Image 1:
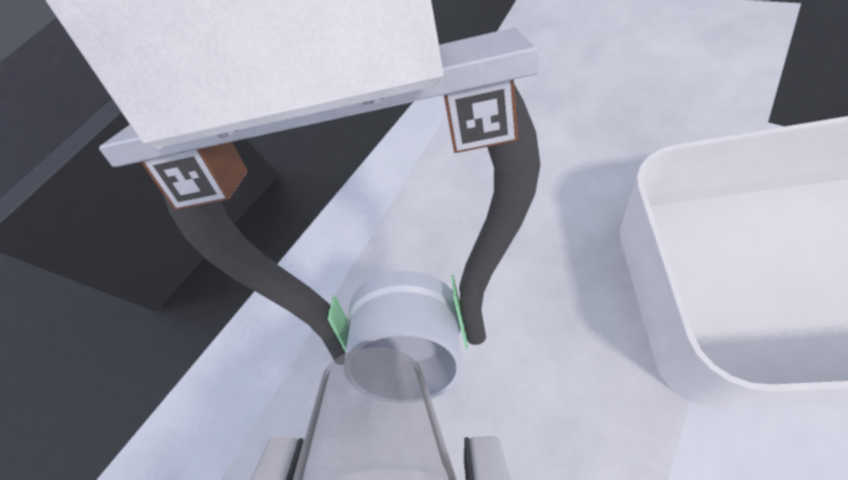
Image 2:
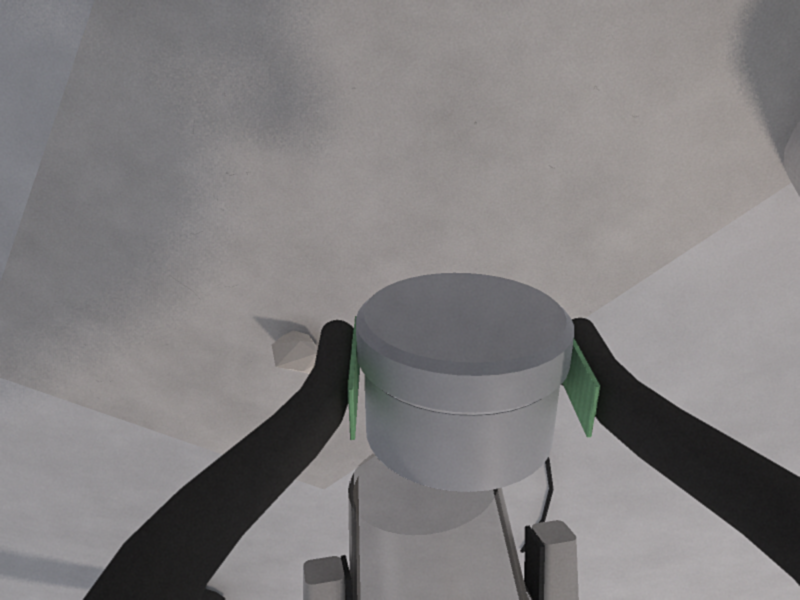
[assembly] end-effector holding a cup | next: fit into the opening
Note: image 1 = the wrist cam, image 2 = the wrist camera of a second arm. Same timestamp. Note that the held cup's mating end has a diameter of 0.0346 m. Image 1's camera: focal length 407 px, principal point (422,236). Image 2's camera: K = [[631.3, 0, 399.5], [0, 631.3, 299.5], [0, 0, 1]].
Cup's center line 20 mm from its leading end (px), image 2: (431,548)
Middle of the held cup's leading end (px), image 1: (372,383)
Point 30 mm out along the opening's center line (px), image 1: (401,454)
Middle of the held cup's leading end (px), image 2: (422,480)
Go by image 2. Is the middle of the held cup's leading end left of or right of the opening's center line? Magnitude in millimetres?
7.8 mm left
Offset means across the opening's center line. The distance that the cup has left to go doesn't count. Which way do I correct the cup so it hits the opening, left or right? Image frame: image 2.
right
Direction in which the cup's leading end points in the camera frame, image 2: [-0.12, -0.92, -0.37]
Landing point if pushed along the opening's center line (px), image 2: (423,449)
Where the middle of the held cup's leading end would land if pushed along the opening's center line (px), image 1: (374,360)
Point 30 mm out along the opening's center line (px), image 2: (453,523)
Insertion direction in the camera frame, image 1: [-0.02, -0.60, 0.80]
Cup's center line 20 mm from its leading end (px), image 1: (373,439)
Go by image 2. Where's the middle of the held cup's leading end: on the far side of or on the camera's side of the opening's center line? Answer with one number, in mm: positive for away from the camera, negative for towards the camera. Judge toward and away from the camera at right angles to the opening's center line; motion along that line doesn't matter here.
-8.7
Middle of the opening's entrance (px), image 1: (403,370)
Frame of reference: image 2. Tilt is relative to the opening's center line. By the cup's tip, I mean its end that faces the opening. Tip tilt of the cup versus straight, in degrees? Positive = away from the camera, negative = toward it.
+3°
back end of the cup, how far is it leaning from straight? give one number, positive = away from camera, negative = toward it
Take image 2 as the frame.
-3°
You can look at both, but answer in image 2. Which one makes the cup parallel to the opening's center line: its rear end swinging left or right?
Left
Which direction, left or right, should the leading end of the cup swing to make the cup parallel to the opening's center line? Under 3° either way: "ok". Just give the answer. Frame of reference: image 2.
Right
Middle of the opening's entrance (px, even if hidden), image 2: (458,427)
